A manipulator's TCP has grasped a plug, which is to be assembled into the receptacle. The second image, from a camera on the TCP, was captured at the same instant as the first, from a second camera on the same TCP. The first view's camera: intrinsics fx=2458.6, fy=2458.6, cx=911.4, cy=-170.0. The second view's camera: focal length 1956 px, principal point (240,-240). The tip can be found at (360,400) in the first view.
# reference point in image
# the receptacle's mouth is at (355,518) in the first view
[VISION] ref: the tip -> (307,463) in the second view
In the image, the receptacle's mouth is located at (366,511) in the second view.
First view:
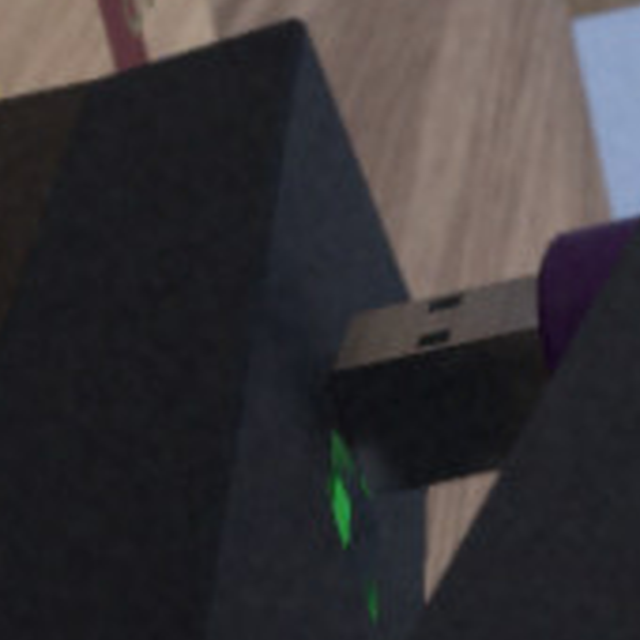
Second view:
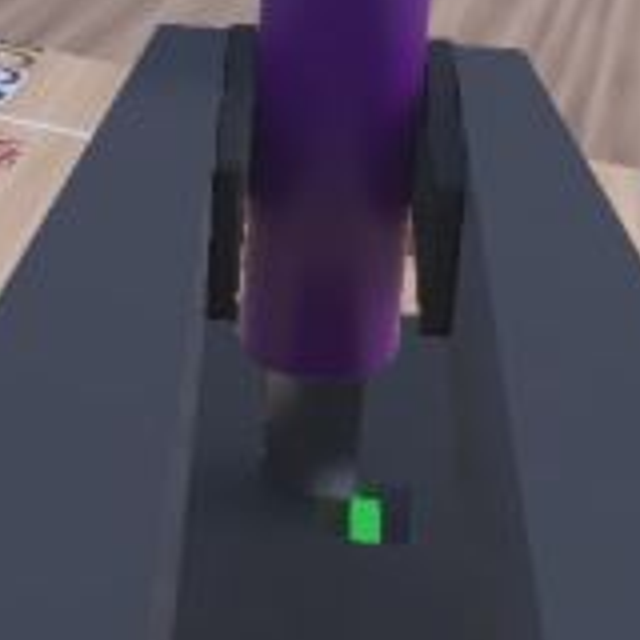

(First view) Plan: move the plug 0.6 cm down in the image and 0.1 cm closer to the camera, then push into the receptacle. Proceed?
Not yet. Swing the plug's rear end 5 deg up in the image and 9 deg farther from the camera, pivoting on its tip. Then make that move, and push it straight in.
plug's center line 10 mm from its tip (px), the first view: (537,360)
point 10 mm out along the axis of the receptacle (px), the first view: (535,459)
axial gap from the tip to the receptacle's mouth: 0.2 cm
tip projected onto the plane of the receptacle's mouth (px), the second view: (306,483)
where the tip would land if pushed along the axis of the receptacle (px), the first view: (328,410)
